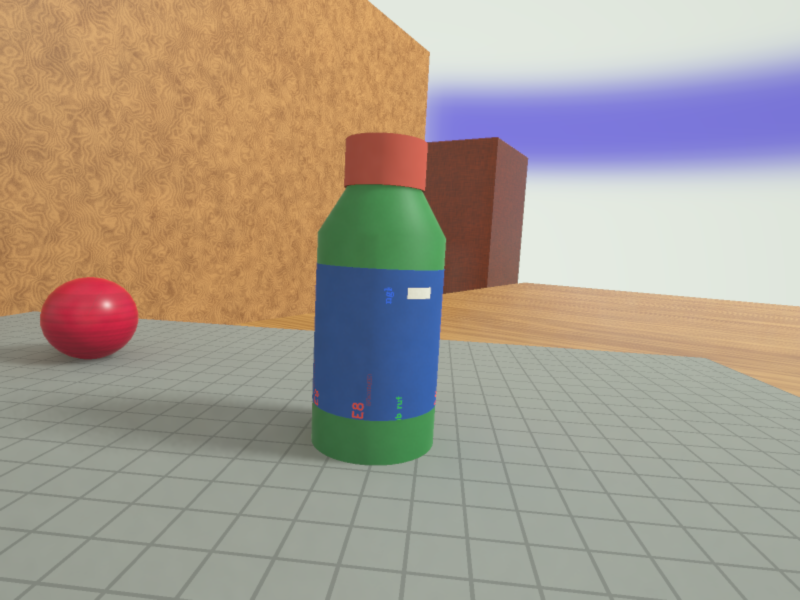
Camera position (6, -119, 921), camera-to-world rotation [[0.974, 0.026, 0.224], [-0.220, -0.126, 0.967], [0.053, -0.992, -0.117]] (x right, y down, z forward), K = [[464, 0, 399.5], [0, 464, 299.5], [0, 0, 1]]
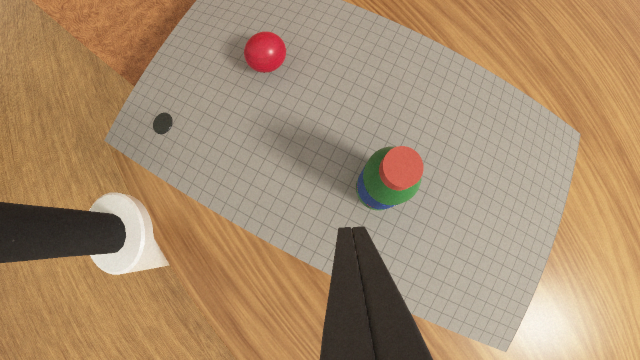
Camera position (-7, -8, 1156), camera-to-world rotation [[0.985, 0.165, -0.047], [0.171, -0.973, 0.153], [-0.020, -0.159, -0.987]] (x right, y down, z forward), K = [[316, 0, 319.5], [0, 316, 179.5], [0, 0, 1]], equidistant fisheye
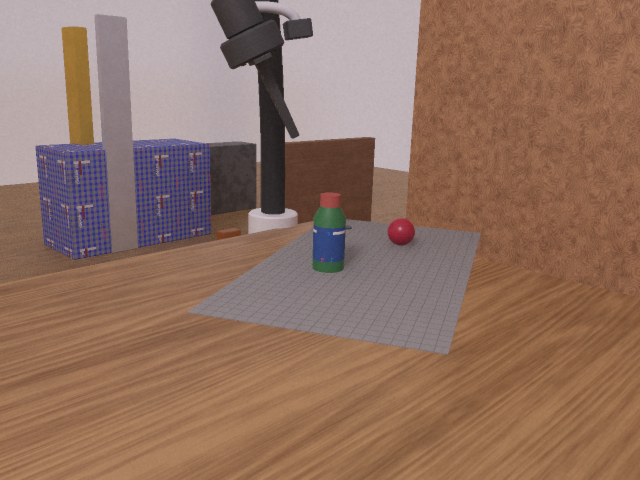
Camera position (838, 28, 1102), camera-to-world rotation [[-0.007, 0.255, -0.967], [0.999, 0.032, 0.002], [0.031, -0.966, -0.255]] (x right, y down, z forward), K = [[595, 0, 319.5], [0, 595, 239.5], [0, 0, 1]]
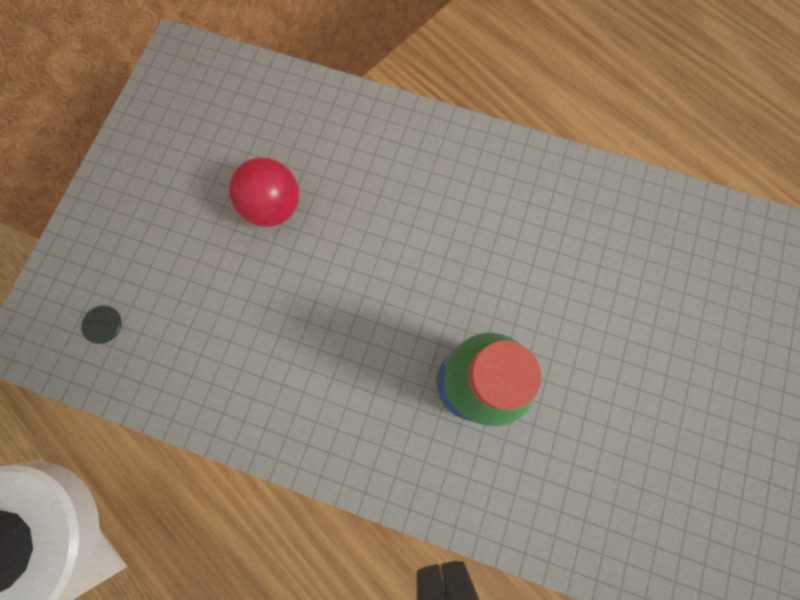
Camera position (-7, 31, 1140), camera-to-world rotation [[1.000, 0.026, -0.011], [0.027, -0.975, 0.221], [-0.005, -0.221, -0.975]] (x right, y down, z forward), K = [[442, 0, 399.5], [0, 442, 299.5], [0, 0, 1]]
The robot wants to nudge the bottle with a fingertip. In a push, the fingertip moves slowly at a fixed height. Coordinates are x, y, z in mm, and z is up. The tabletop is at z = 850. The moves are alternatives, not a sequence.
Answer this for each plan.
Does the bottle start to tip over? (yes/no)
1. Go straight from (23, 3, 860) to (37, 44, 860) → no
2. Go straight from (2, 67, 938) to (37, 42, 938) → yes
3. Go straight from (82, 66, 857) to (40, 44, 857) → no
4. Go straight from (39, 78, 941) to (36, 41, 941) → yes
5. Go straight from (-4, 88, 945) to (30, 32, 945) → yes
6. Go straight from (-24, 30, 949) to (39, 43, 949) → yes
